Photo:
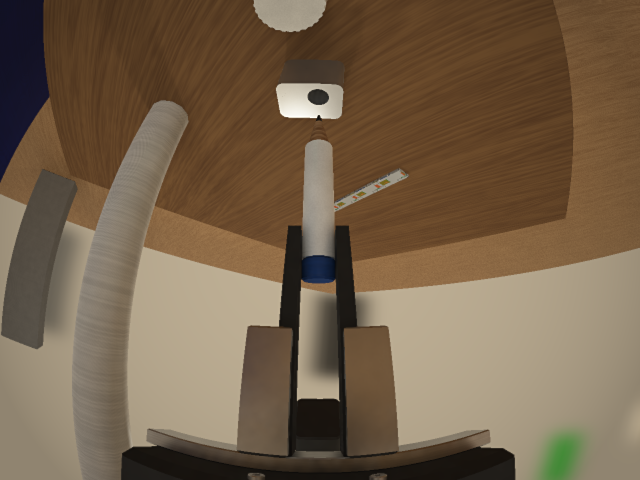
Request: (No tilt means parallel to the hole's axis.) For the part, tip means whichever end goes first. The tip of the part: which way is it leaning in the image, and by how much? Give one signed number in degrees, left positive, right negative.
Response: 5°
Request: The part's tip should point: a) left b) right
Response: b
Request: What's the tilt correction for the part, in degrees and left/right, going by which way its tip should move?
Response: 5° right
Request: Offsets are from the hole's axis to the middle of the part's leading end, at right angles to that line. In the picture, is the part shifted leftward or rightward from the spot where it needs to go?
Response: It's shifted rightward.
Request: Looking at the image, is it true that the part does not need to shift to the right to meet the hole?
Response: Yes
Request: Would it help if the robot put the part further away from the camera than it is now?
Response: Yes
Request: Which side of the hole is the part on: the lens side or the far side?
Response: the lens side
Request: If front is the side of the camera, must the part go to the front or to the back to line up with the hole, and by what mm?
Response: To the back, 14.5 mm.
